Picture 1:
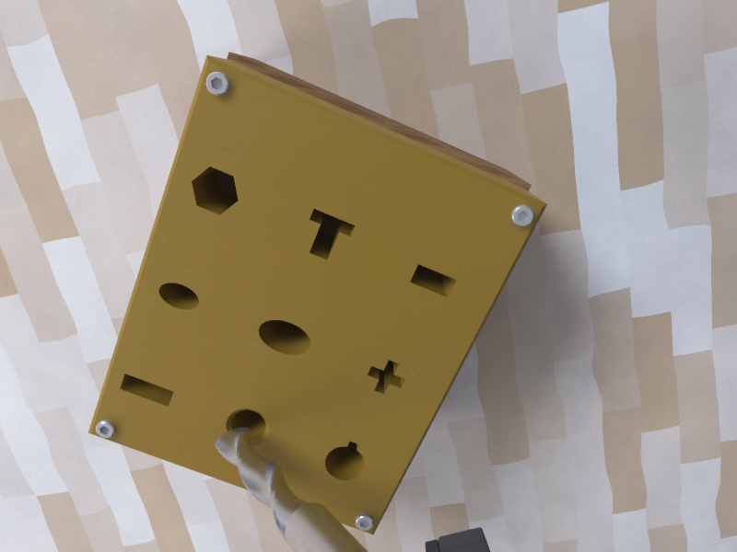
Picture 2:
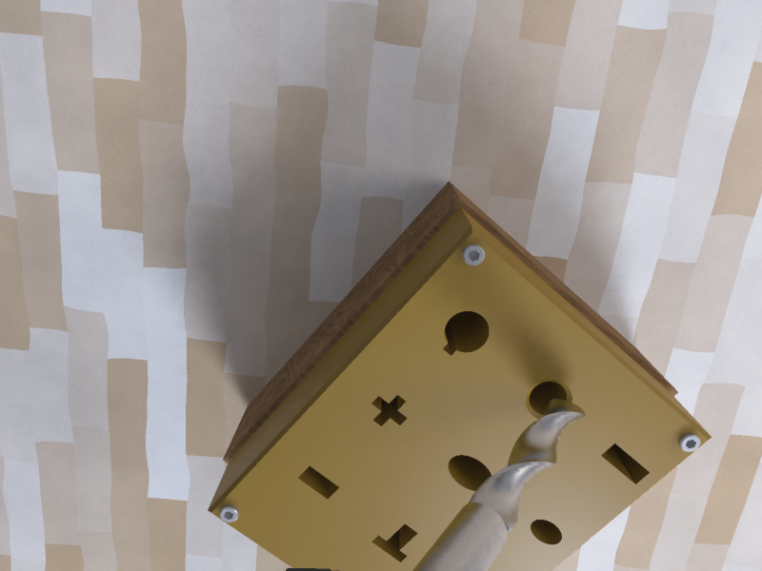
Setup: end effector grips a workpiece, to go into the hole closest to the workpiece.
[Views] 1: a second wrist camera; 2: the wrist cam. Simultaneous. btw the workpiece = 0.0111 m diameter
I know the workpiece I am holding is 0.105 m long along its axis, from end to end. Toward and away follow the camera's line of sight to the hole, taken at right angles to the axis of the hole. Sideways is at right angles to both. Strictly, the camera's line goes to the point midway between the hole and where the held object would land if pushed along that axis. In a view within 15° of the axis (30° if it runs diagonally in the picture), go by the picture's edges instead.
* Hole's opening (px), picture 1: (247, 427)
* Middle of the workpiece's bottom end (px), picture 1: (232, 437)
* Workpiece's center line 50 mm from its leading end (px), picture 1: (292, 509)
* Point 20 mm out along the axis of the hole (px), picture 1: (232, 466)
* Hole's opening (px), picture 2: (549, 400)
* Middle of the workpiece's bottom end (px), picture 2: (566, 408)
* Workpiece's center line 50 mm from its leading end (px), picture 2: (499, 502)
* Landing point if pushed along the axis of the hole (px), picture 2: (562, 401)
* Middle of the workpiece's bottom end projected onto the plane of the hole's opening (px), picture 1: (235, 430)
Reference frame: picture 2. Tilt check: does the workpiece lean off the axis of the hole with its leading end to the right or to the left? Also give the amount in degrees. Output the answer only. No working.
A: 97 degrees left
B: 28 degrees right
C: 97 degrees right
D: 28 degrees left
B
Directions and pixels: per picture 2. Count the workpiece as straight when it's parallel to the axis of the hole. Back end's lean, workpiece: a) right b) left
b
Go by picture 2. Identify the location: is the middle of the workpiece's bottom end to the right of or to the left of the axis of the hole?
Right
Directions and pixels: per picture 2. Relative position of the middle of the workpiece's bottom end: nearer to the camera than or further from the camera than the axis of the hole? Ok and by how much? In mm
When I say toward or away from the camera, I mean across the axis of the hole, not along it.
Further, 2.3 mm
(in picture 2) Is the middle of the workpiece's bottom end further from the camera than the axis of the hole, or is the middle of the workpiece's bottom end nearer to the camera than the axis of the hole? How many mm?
Further, 2.3 mm
